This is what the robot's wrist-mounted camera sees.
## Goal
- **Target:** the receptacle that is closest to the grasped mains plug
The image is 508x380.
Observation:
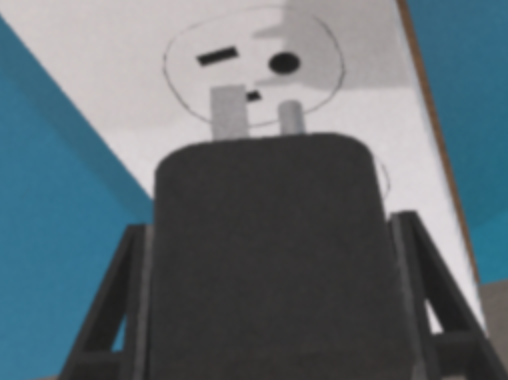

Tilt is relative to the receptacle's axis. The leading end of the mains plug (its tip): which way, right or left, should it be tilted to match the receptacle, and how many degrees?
Right, 2°
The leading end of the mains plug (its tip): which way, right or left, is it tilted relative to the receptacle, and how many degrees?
Left, 2°
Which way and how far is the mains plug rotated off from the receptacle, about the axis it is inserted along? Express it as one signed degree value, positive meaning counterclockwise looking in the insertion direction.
-17°
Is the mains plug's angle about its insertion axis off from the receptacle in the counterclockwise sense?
No.
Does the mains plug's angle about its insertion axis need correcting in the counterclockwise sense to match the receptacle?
Yes.
